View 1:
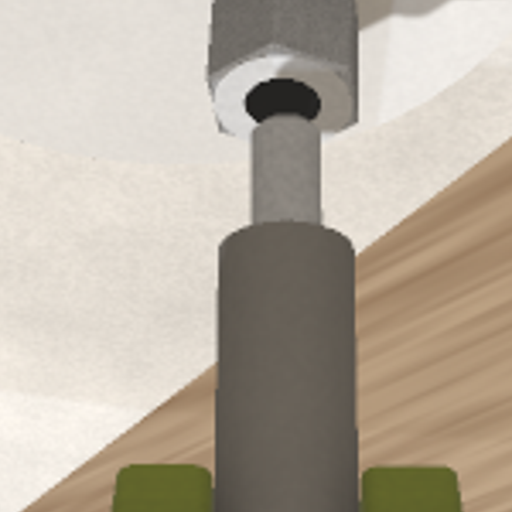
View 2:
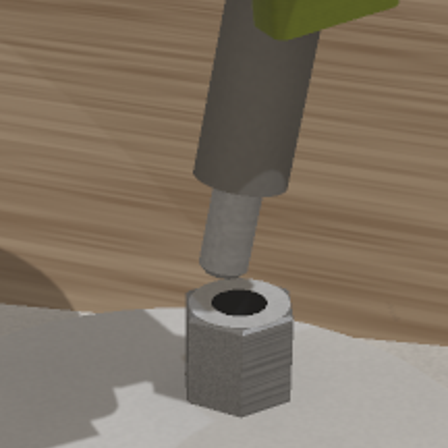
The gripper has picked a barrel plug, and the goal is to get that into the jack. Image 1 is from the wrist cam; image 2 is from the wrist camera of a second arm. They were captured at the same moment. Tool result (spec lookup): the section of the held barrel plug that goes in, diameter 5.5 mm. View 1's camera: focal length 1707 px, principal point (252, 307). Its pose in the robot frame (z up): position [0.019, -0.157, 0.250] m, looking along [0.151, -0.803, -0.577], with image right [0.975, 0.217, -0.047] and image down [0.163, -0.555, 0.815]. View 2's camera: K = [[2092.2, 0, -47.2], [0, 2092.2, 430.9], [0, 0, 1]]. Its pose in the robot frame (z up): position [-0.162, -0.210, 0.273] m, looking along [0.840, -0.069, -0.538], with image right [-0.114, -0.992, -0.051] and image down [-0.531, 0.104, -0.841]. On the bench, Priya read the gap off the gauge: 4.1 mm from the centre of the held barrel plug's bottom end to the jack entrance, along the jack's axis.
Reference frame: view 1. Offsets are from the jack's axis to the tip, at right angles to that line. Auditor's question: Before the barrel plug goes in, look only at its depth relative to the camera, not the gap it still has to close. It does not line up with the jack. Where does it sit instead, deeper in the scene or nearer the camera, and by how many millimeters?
Nearer the camera, 2.1 mm

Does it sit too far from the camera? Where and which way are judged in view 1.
No.

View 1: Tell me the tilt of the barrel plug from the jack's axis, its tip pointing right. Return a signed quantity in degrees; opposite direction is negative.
-2

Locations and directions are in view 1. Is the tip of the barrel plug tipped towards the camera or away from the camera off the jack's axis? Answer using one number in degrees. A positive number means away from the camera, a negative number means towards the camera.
-11

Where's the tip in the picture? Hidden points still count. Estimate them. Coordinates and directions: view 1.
(286, 125)

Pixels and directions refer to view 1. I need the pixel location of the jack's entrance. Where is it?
(282, 104)

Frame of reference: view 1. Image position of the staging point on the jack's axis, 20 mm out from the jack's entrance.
(273, 304)

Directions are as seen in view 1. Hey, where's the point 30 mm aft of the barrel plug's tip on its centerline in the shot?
(286, 489)

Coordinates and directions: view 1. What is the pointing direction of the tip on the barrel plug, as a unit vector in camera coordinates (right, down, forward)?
[0.01, -0.91, 0.40]

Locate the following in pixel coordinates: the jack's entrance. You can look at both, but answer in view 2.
(239, 302)

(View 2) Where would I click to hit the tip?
(221, 272)

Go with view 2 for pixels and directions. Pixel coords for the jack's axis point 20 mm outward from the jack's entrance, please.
(243, 139)

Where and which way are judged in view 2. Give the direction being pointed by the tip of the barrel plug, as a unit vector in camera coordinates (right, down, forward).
[-0.13, 0.89, 0.45]

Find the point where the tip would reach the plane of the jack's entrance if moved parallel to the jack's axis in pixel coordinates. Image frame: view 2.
(221, 305)

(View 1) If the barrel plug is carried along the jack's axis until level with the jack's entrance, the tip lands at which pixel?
(287, 87)
